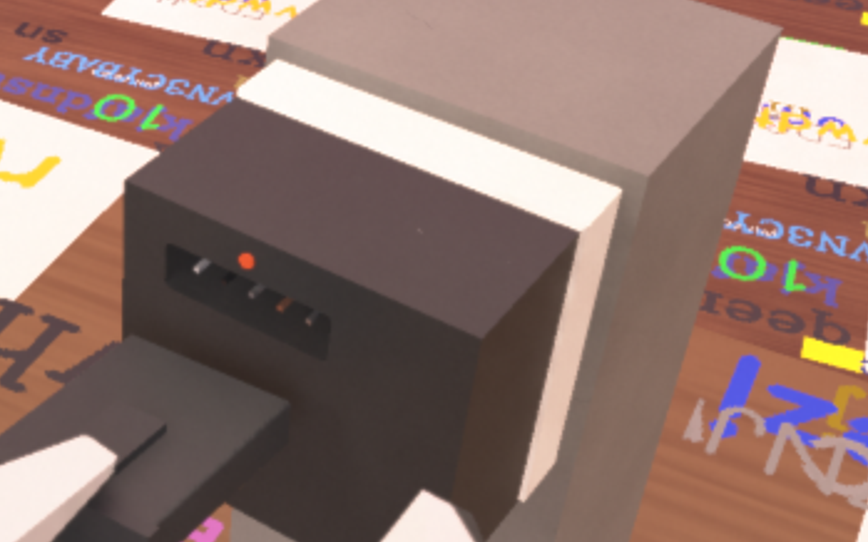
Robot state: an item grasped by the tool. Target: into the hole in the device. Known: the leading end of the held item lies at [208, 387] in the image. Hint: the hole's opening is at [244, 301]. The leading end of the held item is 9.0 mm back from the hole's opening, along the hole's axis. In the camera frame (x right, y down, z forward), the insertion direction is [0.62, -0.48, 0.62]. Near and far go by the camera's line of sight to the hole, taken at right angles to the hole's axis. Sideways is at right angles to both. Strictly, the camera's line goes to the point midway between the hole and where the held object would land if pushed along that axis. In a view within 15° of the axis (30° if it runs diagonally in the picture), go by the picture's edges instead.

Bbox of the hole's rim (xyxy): [164, 241, 331, 363]
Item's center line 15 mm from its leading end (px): [135, 448]
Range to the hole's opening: 20.1 cm
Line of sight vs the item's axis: 48 degrees
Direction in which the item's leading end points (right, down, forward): [0.62, -0.43, 0.66]
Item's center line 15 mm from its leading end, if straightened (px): [135, 454]
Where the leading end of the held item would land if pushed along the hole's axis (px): [248, 350]
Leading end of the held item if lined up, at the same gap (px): [203, 337]
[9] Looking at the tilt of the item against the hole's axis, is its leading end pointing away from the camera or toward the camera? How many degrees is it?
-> Away, 3 degrees
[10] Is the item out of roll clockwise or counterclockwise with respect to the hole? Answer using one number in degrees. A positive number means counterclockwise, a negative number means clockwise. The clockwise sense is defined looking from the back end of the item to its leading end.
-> 4
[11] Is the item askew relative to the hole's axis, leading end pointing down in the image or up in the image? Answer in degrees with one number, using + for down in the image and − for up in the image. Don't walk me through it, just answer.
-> 2
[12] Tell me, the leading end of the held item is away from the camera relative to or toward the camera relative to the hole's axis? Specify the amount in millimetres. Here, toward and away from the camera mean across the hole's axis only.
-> Away, 6 mm
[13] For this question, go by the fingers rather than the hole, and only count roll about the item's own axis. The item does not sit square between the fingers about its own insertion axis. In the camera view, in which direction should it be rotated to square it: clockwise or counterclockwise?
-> Clockwise
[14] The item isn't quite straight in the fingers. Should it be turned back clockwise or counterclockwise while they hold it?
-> It should be turned back clockwise, 14 degrees.
